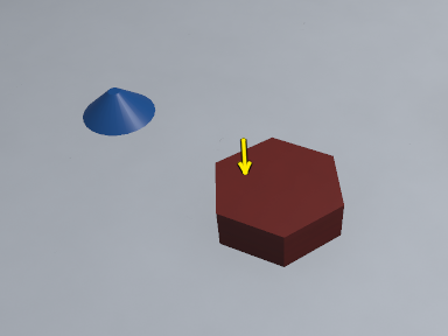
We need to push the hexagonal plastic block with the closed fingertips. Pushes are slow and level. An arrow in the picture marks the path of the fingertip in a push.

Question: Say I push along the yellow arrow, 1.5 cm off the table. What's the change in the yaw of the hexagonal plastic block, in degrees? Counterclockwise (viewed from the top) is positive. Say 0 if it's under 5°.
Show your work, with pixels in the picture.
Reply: The push goes from (243, 139) to (245, 172).
In the picture, it goes mostly down.
The center of mass is at (277, 198).
The push's line passes left of the center of mass.
Pushing down, left of the center of mass, turns it counterclockwise.
Answer: 14
